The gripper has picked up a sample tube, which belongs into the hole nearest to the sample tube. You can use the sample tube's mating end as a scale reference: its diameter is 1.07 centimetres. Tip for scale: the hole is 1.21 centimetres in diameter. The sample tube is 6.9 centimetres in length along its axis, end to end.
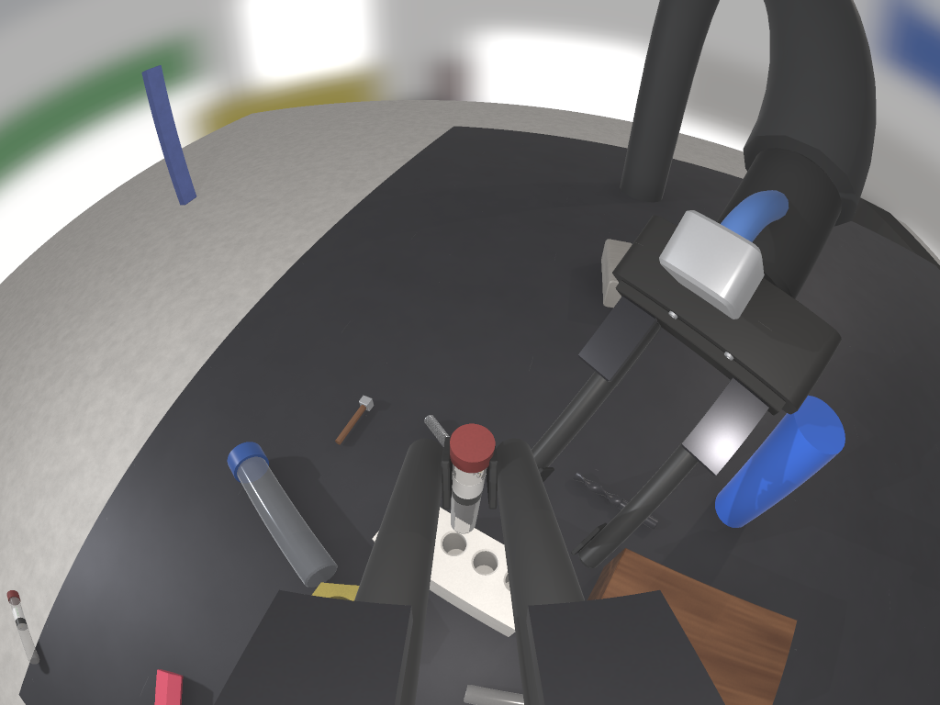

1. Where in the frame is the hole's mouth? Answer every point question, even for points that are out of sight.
(454, 543)

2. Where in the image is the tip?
(463, 522)

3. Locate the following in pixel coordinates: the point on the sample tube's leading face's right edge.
(474, 522)

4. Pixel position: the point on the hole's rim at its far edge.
(453, 532)

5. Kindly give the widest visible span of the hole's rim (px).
24 px

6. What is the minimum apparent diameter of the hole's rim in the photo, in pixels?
22 px

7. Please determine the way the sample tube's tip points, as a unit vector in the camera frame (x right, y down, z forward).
[-0.05, 0.68, 0.73]

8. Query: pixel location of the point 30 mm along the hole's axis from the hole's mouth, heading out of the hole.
(452, 522)

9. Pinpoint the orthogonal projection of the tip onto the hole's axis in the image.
(452, 521)

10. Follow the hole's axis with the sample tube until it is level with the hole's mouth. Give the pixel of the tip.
(463, 544)

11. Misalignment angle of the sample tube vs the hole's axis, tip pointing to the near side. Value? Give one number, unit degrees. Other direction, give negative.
-1

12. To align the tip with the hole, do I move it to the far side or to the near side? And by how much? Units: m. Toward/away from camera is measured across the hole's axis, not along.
far side, 0.0008 m

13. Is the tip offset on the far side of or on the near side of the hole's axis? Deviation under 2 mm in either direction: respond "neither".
neither

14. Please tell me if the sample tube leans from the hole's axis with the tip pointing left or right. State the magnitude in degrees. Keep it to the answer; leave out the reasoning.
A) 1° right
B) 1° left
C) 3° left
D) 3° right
C

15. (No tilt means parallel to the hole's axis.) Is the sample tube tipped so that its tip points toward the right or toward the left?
Its tip points toward the left.

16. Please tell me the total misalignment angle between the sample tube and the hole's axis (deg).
3°
